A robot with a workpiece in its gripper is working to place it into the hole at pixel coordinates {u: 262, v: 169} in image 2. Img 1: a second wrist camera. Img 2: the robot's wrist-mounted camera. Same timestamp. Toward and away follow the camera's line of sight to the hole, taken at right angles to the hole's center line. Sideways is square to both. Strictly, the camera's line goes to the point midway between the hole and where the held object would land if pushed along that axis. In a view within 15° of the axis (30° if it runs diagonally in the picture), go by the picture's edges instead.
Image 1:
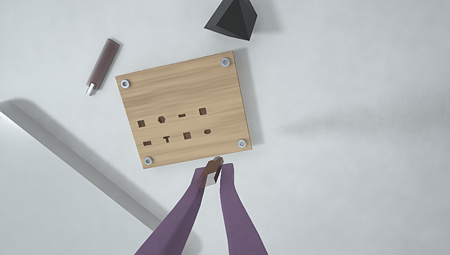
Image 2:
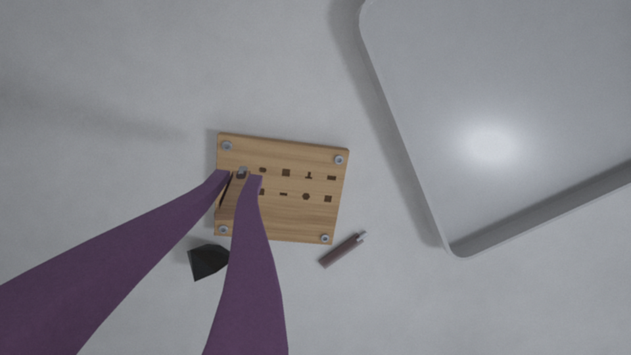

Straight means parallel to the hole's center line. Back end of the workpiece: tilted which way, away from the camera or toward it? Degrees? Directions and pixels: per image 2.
Away from the camera, 7°
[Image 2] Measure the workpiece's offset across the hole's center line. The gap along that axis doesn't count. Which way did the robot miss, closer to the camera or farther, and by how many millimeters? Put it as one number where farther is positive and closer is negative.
-5.6 mm
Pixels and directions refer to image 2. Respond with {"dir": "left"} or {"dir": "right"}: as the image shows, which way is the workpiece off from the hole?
{"dir": "left"}
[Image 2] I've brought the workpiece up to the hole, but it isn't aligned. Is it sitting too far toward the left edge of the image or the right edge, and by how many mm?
The left edge, 8.6 mm
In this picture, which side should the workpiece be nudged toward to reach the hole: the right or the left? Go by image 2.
It should be nudged toward the right.
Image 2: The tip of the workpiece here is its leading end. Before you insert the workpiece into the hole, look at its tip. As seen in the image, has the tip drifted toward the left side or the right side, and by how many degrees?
The left side, 4 degrees
